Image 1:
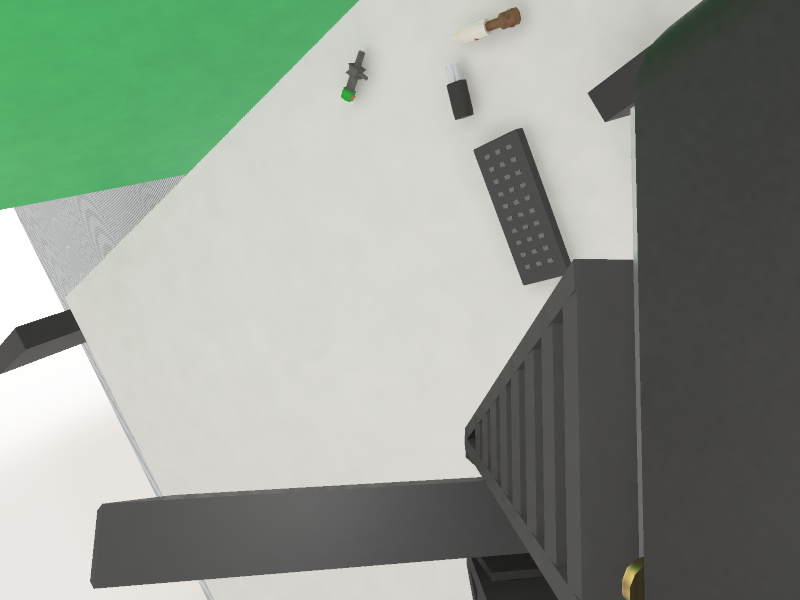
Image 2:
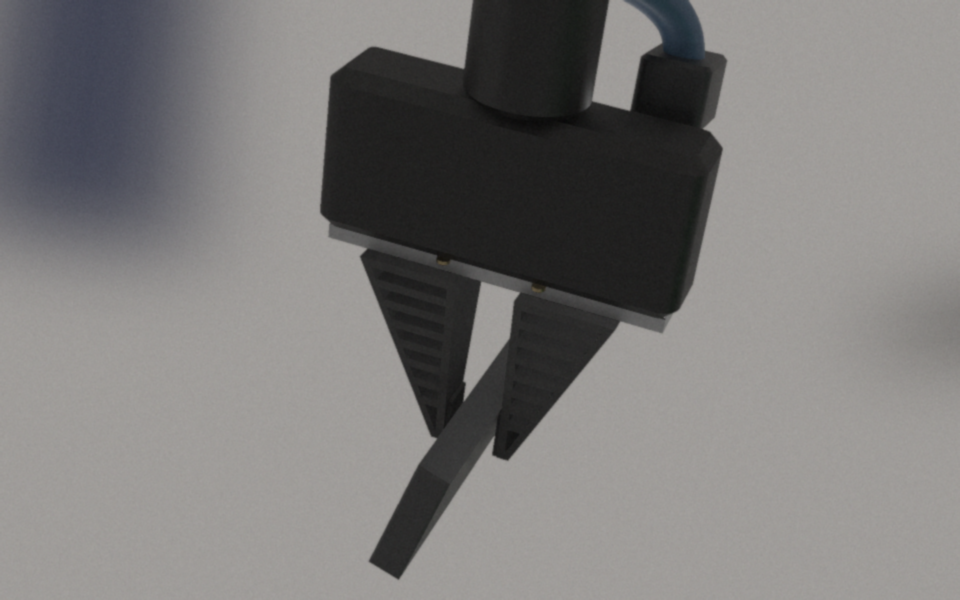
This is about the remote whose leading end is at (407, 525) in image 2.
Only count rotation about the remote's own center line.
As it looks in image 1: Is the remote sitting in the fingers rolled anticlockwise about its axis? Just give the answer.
Yes
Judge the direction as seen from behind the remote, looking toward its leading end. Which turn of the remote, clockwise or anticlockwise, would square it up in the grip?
Clockwise
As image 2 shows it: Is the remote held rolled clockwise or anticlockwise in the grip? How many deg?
16° clockwise
